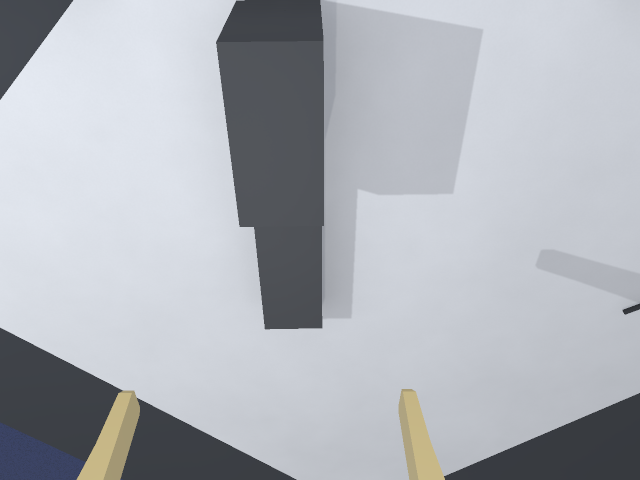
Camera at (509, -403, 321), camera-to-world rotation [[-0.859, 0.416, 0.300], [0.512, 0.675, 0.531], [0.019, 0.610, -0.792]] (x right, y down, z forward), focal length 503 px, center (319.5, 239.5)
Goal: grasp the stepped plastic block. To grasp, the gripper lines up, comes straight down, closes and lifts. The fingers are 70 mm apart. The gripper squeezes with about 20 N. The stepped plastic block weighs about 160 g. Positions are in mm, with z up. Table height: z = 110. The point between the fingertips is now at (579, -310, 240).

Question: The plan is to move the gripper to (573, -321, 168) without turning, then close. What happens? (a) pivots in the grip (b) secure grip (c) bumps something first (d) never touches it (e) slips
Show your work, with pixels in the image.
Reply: Open fingertips: (182, 207) and (374, 208)
Their height above the table: 58 mm
Way in: clear.
Between the pads: nothing. They close 4 mm short of it.
Answer: d

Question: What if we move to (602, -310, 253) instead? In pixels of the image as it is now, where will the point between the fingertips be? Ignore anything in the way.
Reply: (191, 468)

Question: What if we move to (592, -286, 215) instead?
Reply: (280, 381)

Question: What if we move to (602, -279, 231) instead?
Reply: (266, 445)
